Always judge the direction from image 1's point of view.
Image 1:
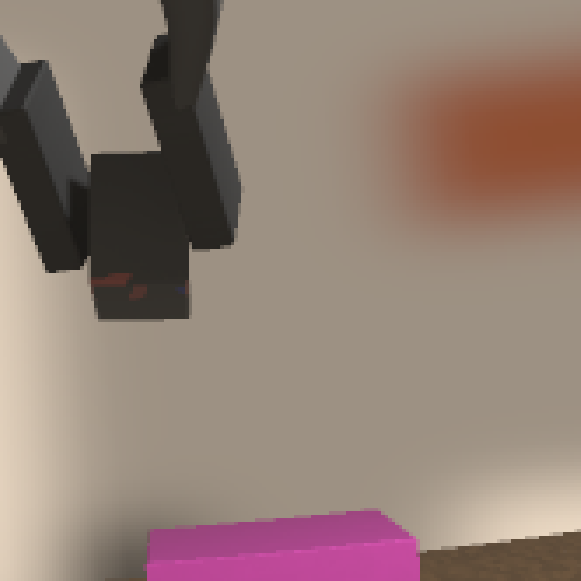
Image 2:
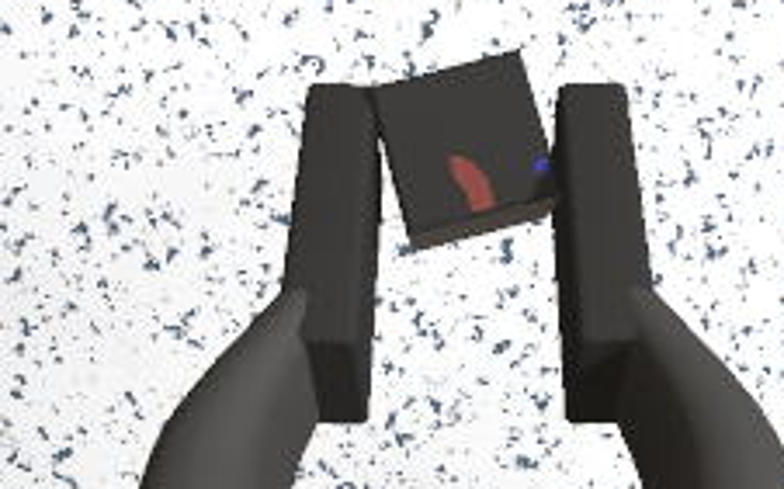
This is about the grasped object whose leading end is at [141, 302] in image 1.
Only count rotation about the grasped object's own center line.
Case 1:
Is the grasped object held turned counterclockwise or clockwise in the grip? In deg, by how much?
clockwise, 15.2°
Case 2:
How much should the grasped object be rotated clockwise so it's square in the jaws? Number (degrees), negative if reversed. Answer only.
-15.2
